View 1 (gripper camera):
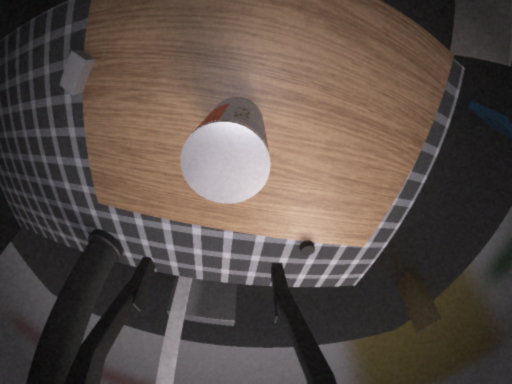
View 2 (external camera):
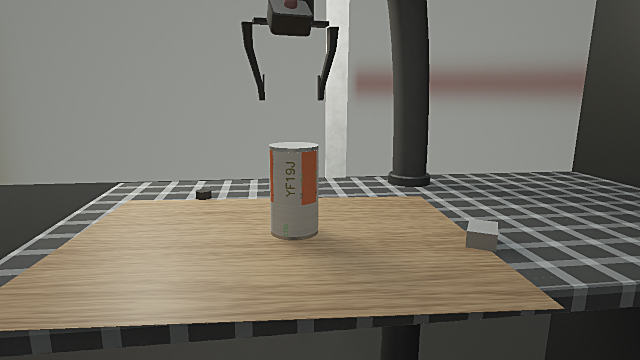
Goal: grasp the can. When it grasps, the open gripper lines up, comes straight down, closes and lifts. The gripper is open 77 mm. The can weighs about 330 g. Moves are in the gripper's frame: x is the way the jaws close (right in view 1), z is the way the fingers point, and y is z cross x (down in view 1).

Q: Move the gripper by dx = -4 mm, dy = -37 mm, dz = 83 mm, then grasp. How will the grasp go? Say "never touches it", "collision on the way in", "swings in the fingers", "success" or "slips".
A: collision on the way in

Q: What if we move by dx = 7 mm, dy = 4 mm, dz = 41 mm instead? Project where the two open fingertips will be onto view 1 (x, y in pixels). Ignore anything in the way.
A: (179, 226) and (276, 228)

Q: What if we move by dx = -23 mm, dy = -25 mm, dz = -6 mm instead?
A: (107, 239) and (229, 248)

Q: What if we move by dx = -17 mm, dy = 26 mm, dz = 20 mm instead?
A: (152, 261) and (244, 266)

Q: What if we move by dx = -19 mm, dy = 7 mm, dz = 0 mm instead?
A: (133, 264) and (240, 273)

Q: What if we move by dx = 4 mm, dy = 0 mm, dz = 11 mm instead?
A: (163, 249) and (276, 253)

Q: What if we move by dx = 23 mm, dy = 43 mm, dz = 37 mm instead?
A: (204, 260) and (290, 261)

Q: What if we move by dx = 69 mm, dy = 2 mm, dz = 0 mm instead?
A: (257, 269) and (368, 261)

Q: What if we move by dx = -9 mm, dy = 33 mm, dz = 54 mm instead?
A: (174, 238) and (255, 240)
